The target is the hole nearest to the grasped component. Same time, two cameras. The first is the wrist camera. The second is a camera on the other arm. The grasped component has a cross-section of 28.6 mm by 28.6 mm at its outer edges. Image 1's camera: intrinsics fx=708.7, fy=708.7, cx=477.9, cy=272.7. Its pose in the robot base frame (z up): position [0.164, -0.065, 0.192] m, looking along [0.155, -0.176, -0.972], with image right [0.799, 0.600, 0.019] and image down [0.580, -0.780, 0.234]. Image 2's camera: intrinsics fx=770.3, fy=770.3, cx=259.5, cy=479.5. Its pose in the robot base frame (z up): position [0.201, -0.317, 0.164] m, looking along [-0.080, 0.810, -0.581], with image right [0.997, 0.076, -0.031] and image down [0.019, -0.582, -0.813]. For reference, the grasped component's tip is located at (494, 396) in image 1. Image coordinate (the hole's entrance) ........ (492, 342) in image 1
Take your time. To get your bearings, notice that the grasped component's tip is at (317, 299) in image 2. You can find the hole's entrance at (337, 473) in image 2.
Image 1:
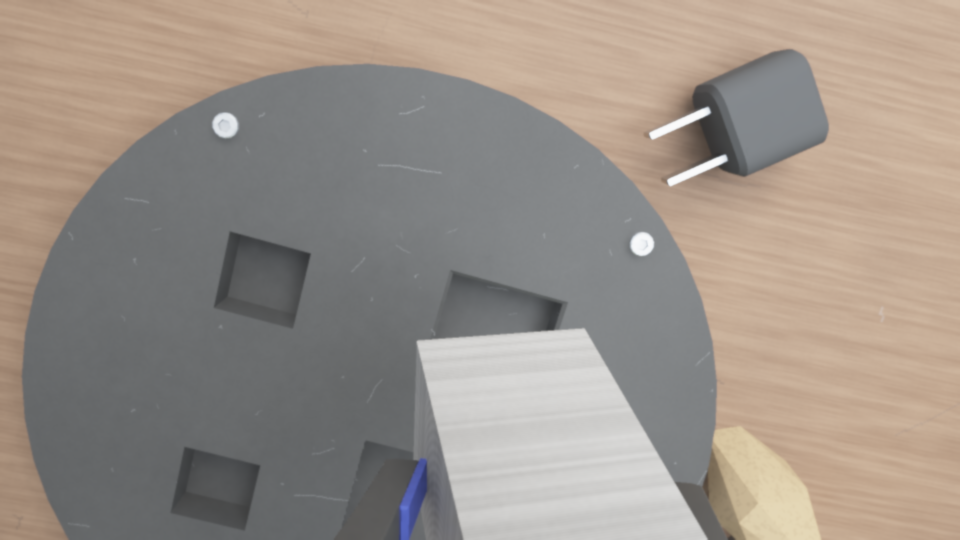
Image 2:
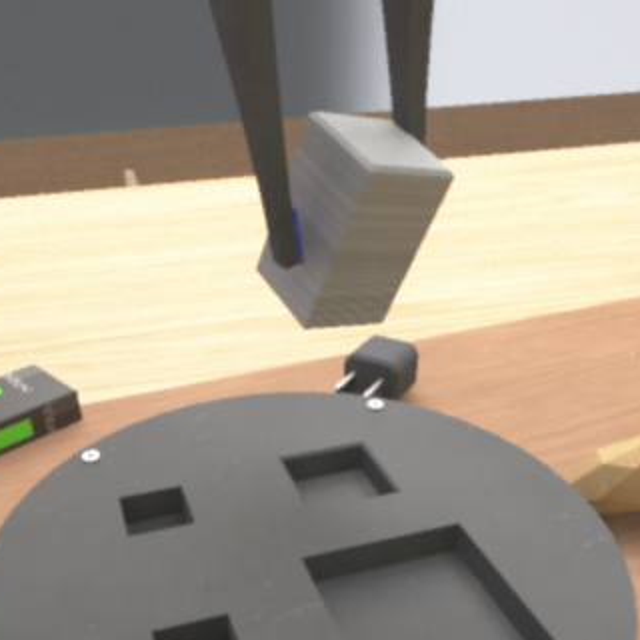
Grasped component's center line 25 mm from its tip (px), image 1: (533, 507)
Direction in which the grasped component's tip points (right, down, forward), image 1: [-0.21, -0.51, 0.83]
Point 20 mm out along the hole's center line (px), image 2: (339, 421)
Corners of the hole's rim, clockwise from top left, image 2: (281, 458), (361, 442), (397, 490), (310, 508)
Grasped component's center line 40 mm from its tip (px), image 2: (371, 170)
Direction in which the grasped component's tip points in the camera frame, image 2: [-0.30, 0.68, 0.67]
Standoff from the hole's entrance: 57 mm
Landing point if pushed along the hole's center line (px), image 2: (315, 461)
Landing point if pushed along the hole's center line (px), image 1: (485, 305)
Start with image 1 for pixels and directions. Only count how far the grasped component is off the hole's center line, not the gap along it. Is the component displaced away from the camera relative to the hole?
No
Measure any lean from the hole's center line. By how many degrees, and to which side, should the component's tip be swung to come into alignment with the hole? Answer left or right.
9 degrees, right
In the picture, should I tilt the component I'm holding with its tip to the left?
No
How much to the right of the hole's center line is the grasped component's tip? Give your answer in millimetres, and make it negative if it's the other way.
-1
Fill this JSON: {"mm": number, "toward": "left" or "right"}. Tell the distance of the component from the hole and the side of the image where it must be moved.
{"mm": 1, "toward": "right"}
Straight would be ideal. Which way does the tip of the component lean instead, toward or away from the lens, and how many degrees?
Toward the lens, 19°
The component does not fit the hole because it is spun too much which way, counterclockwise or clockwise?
counterclockwise
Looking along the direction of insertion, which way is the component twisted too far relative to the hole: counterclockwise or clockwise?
counterclockwise
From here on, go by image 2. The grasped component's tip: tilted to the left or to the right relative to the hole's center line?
Left
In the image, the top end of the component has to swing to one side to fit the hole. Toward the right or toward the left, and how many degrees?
Toward the left, 20°
